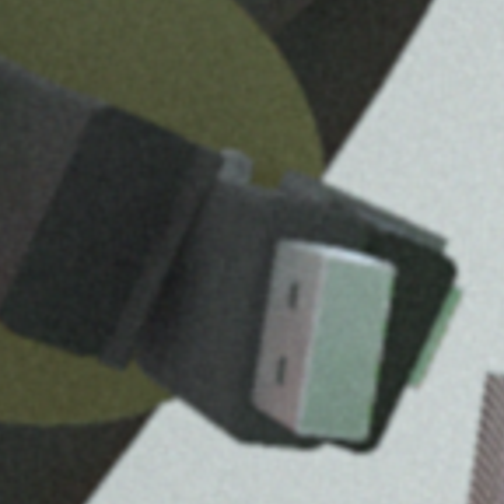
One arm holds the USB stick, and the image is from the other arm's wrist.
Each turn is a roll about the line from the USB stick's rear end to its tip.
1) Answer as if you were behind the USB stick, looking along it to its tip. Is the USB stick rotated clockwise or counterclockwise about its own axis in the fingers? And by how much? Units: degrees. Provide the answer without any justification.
Clockwise, 14 degrees
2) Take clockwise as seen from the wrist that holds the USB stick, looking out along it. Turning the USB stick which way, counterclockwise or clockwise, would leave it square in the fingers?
Counterclockwise
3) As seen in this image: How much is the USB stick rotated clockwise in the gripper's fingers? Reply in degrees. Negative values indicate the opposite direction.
-14
